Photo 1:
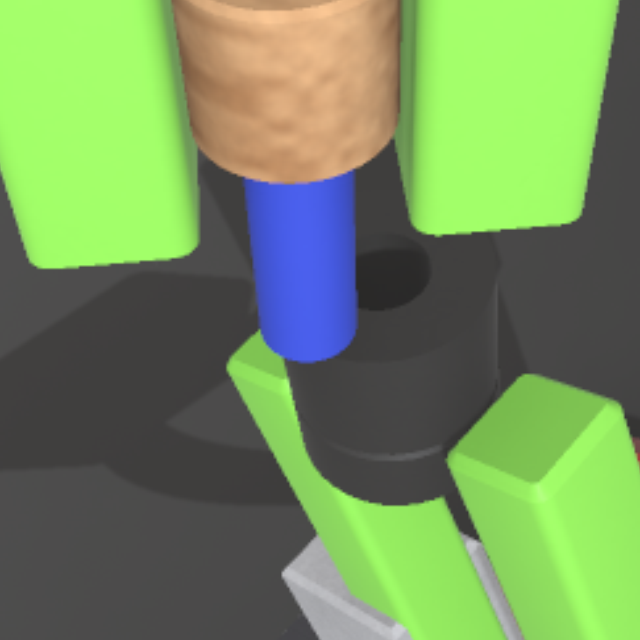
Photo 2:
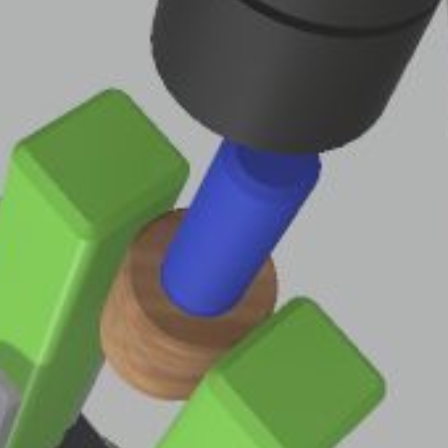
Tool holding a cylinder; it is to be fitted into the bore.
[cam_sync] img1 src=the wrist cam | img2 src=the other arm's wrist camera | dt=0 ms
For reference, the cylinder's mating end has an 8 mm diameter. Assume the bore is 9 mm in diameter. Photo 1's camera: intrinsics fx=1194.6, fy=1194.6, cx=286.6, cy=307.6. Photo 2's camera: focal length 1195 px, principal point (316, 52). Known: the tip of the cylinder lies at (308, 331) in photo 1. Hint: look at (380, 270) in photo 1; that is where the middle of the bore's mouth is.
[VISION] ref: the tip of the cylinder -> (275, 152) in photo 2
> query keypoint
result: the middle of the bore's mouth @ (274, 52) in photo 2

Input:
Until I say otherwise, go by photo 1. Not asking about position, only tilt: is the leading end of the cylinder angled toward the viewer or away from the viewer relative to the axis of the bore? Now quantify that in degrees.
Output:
toward, 1.2 degrees
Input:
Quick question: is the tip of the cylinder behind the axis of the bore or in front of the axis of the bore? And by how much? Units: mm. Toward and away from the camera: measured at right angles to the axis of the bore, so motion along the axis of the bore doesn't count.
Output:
in front, 6 mm
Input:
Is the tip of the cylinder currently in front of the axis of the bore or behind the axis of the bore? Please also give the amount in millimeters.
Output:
in front, 6 mm
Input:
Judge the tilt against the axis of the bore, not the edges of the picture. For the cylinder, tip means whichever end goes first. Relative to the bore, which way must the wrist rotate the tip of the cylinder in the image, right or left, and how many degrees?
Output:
Right, 5.1 degrees
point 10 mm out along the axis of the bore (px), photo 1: (369, 189)
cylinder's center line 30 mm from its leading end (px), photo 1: (288, 30)
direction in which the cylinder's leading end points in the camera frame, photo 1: [0.06, 0.66, 0.75]
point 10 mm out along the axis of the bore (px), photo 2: (246, 124)
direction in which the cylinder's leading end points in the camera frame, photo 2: [0.31, -0.56, -0.77]
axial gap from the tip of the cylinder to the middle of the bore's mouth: 1 mm
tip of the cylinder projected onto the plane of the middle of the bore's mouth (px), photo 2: (277, 145)
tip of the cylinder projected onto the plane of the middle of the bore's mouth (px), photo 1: (310, 338)
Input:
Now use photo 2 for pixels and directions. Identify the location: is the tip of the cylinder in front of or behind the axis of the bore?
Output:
in front
